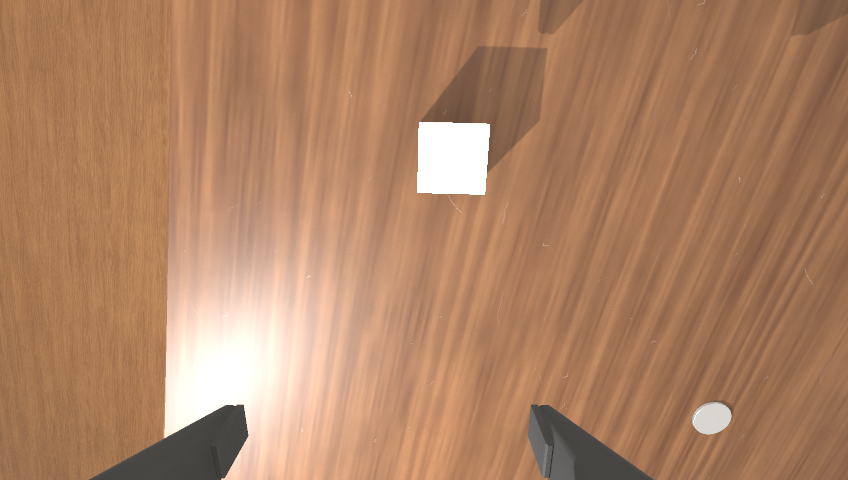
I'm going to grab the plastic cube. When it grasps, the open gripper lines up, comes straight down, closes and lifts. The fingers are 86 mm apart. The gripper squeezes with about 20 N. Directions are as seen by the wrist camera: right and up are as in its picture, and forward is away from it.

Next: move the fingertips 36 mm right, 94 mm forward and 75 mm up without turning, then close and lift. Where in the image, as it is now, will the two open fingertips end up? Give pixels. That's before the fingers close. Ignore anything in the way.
(392, 202) and (547, 203)

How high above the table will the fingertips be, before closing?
5 mm

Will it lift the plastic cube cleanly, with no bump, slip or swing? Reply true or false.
false

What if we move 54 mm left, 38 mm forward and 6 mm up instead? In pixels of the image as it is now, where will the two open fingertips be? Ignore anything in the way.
(156, 360) and (369, 360)

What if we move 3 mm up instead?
(246, 409) and (528, 409)

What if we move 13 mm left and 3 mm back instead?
(196, 425) and (486, 425)
